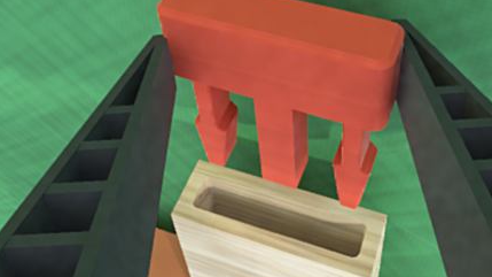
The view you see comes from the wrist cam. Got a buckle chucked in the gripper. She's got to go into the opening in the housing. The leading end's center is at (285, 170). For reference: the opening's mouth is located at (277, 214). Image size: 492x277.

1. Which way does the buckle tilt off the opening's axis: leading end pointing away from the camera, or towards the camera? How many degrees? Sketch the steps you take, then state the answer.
Leading end at (285, 170)
30 mm back along its center line: (279, 74)
If it were straight, that would be at (279, 74)
The difference has a component of 0.0 px away from the camera
At about 4.41 px/mm, that's 0.0 / 4.41 = 0.0 mm
Its tail end leans asin(0.0 / 30) = 0° that way
Answer: 0°

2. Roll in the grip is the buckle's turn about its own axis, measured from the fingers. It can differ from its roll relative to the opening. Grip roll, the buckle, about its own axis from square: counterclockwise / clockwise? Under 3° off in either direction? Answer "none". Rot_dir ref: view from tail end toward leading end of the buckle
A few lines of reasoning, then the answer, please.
Across its leading end, its midline runs from (215, 148) to (361, 194)
Square in the fingers, that would run from (208, 174) to (364, 166)
So it's rolled about 24° clockwise
Answer: clockwise

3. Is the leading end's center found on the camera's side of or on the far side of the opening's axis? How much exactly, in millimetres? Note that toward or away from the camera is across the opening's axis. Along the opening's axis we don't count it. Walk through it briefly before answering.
Leading end at (285, 170), opening at (277, 214)
Gap along the axis ≈ 7.7 mm
Pushed straight in, it lands at (287, 190)
Its miss has a component of 23.7 px away from the camera
Scale that way ≈ 4.27 px/mm
Offset = 23.7 / 4.27 = 5.6 mm
Answer: 5.6 mm to the far side

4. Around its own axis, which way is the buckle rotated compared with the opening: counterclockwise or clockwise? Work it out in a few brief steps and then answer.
Across its leading end, its midline runs from (215, 148) to (361, 194)
Matched to the opening, that would run from (214, 149) to (362, 192)
So it's rolled about 2° clockwise
Answer: clockwise

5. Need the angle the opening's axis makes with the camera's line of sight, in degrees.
29

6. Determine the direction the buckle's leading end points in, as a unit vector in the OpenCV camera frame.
[0.07, 0.70, 0.71]

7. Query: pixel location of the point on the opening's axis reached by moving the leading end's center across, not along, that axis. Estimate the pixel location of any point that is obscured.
(275, 195)
